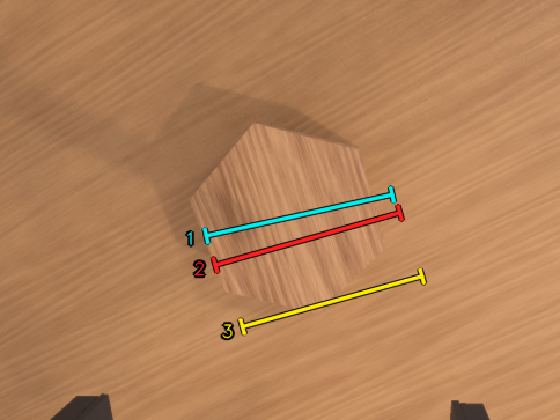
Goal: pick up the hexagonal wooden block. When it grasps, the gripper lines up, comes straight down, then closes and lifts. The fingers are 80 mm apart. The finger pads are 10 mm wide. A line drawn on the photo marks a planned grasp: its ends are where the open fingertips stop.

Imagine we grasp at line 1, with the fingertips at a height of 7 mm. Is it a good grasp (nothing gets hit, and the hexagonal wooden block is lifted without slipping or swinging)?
Yes.
